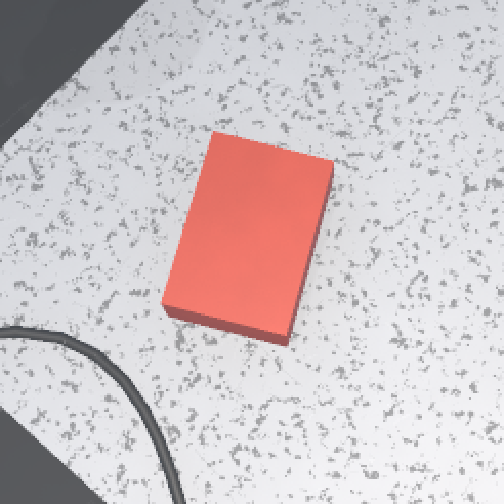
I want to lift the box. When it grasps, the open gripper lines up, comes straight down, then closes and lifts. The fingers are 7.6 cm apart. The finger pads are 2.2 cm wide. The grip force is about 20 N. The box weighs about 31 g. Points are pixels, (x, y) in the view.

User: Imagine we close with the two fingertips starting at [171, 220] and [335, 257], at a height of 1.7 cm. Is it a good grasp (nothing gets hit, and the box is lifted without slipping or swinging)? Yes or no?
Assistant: Yes
